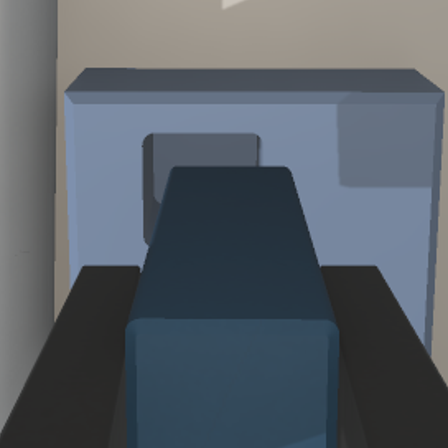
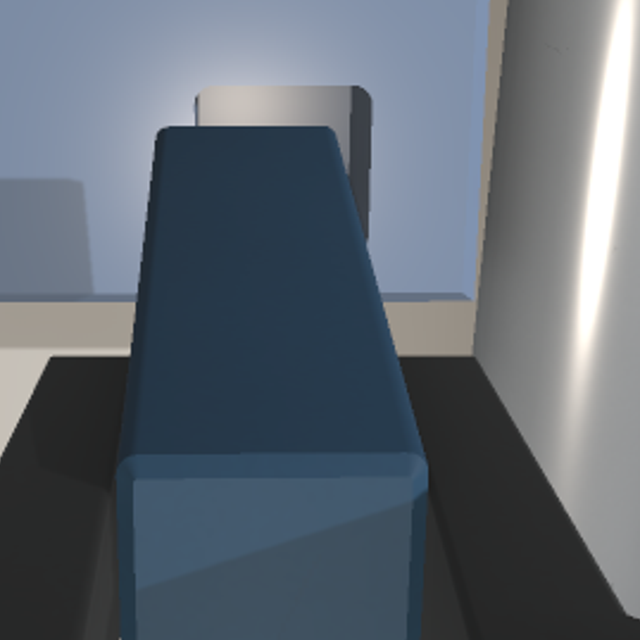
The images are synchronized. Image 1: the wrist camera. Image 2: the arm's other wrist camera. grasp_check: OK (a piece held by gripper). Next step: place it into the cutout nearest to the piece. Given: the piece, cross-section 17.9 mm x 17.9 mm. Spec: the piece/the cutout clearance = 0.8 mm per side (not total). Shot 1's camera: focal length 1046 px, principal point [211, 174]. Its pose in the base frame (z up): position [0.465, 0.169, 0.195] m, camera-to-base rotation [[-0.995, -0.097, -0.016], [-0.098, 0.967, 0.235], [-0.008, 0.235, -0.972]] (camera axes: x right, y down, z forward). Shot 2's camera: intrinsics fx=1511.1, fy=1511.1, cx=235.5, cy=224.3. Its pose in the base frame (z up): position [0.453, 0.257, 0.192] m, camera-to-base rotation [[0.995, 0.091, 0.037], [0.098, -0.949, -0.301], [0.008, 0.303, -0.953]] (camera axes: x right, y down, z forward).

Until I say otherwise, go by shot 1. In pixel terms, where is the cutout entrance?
[202, 191]

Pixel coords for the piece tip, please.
[230, 224]

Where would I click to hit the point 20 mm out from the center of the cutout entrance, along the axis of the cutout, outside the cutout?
[200, 226]

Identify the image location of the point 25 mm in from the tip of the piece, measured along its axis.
[230, 273]

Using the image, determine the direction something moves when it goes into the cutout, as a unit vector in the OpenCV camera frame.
[0.01, -0.24, 0.97]

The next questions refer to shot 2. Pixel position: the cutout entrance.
[282, 171]

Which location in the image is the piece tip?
[245, 208]

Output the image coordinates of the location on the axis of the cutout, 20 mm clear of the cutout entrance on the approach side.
[290, 226]

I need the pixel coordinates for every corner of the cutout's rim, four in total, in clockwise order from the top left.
[194, 85], [372, 85], [368, 254], [195, 254]

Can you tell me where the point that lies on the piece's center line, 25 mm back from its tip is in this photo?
[252, 304]

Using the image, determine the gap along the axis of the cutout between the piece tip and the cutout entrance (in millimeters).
16.3

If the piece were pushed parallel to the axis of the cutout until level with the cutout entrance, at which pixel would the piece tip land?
[243, 165]

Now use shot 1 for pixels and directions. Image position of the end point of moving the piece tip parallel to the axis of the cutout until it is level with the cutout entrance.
[229, 195]

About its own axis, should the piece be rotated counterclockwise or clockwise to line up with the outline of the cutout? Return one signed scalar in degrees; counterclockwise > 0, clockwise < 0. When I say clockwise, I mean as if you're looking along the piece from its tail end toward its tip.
0

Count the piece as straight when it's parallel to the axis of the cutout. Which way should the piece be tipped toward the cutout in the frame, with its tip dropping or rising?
rising

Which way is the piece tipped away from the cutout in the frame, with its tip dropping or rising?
dropping

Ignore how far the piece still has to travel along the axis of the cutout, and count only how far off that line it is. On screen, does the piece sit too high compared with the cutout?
No

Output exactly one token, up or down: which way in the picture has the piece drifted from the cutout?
down
